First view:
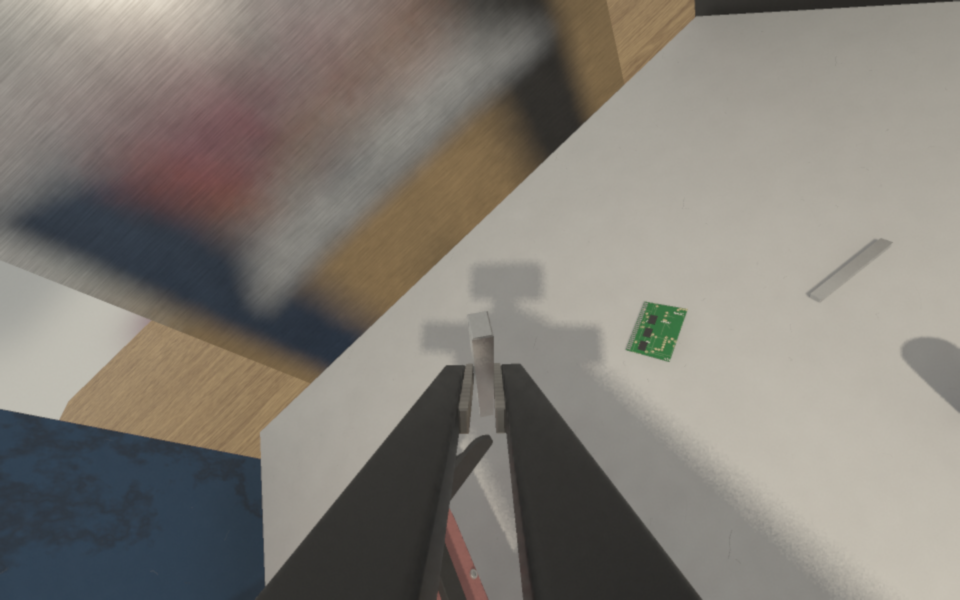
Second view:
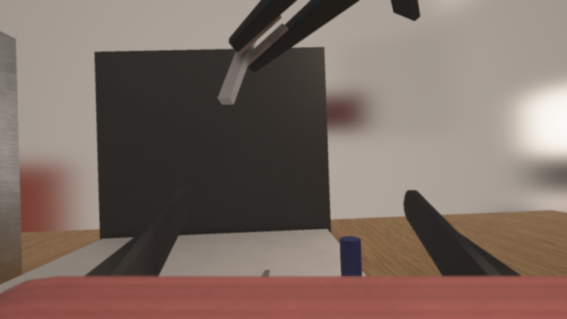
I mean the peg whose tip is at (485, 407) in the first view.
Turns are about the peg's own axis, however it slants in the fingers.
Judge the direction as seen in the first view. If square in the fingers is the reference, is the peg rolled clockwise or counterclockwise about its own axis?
counterclockwise

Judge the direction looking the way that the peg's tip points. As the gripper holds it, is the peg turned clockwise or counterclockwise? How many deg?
counterclockwise, 10°

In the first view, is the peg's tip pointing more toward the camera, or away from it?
away

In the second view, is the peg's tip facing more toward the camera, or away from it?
toward

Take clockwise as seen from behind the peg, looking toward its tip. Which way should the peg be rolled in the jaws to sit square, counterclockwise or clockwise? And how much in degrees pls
clockwise, 10°
